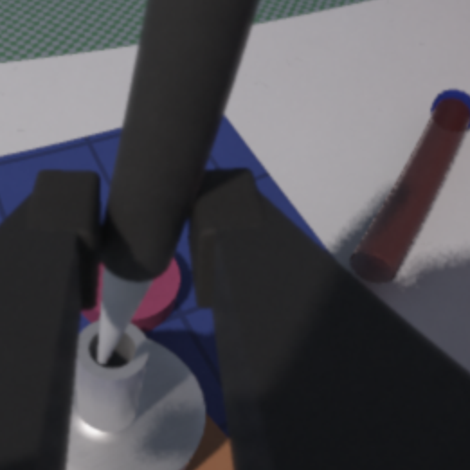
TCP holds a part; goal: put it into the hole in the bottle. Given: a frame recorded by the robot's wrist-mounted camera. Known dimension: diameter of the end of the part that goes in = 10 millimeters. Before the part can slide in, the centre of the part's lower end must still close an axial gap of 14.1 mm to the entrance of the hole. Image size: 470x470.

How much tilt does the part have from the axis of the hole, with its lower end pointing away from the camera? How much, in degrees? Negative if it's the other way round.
-0.2

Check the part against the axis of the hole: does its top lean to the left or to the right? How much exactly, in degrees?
5.1° right

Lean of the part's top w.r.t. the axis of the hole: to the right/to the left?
Right

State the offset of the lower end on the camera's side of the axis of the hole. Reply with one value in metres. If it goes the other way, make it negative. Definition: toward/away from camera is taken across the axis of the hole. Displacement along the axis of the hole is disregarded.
0.0092
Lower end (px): (102, 360)
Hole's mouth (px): (112, 348)
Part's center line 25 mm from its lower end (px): (115, 315)
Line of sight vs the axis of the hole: 23.1°
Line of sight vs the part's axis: 22.7°
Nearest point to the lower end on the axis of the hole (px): (113, 326)
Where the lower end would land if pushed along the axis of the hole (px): (101, 380)
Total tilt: 5.1°
